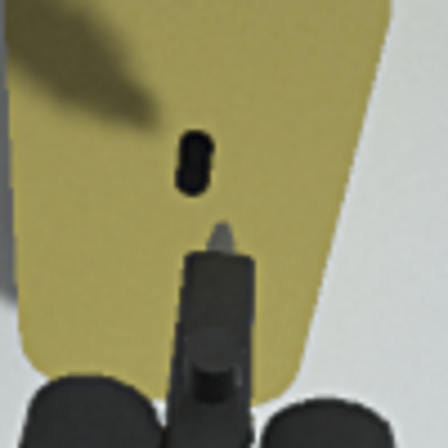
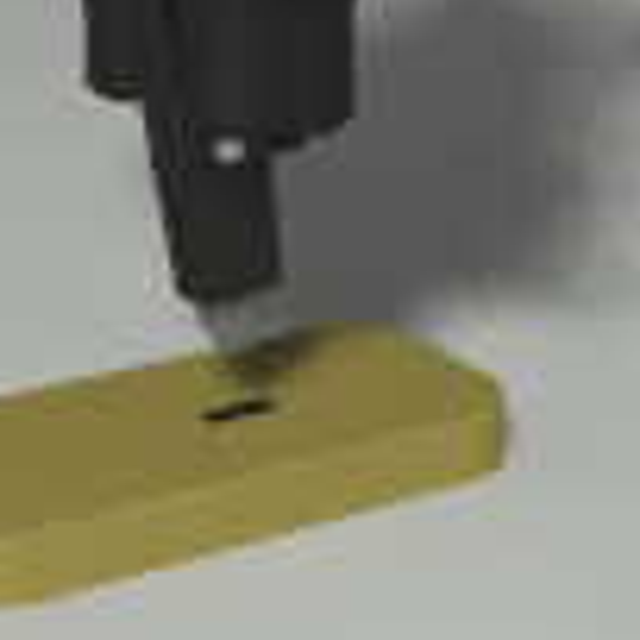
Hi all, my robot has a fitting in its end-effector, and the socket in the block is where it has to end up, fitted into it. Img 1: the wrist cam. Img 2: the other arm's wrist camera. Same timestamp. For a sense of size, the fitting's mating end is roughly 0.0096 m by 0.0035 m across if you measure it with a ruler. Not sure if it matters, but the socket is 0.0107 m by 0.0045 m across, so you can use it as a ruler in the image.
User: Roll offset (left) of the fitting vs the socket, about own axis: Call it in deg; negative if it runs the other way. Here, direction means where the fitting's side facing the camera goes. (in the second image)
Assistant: -3
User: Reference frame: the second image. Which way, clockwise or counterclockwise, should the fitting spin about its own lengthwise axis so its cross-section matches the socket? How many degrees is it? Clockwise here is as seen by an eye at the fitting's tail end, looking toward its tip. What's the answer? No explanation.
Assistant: clockwise, 3 degrees
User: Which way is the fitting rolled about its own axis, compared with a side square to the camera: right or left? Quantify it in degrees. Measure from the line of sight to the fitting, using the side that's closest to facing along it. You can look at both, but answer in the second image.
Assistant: Unclear from this view: probably between 2 degrees left and 37 degrees right. I'd look again from closer, or from another side.
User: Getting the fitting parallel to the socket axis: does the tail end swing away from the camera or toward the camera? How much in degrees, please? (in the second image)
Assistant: away, 3 degrees
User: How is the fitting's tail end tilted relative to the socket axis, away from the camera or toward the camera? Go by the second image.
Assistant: toward
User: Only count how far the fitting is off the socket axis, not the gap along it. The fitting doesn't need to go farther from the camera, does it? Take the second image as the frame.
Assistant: Yes, it does.
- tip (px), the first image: [221, 234]
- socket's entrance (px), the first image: [194, 164]
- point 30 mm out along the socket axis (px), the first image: [172, 342]
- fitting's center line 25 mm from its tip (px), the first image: [208, 407]
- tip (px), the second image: [238, 346]
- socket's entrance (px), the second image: [238, 411]
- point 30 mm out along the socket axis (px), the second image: [223, 188]
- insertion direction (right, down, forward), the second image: [0.00, 0.90, 0.44]
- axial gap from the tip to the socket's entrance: 10.6 mm
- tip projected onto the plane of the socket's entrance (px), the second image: [244, 423]
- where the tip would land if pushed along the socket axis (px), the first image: [227, 177]
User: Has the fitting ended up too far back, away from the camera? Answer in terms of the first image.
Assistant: Yes
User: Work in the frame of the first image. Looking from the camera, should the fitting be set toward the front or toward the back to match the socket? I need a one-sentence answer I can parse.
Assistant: It should be set toward the front.
